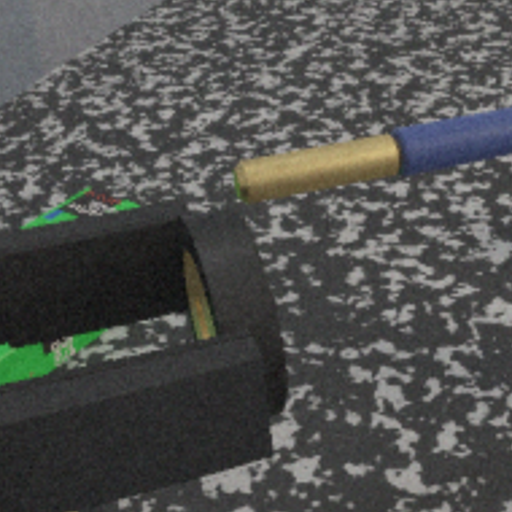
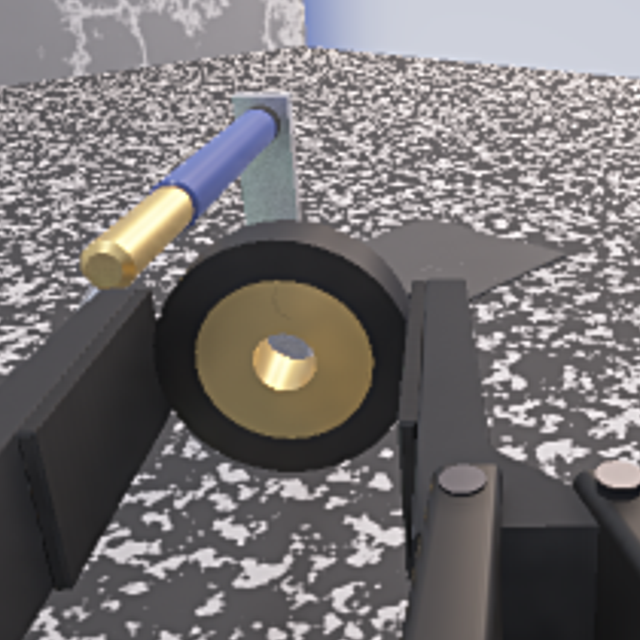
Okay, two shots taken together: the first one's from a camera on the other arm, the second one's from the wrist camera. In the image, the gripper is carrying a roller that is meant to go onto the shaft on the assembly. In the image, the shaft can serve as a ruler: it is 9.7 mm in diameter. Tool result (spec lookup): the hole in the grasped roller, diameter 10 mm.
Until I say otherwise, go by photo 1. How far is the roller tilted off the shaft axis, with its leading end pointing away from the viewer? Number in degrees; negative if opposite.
1

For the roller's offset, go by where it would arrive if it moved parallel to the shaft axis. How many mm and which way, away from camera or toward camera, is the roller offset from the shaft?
23.0 mm toward the camera.

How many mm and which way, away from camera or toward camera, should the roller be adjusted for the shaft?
23.0 mm away from the camera.

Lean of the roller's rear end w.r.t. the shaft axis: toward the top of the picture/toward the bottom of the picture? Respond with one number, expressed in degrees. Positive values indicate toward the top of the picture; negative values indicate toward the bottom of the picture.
-1
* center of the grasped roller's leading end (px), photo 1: [255, 310]
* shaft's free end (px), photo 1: [236, 184]
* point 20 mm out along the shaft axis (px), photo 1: [147, 201]
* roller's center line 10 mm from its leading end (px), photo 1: [205, 322]
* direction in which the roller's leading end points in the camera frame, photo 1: [0.94, -0.19, 0.28]
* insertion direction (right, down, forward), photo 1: [0.95, -0.17, 0.27]
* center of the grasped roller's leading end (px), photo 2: [295, 333]
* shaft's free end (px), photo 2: [104, 270]
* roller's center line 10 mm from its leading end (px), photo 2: [285, 360]
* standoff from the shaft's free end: 5.6 mm
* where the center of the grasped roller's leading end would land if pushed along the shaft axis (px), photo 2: [301, 320]
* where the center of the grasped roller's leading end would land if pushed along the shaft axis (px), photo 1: [282, 304]
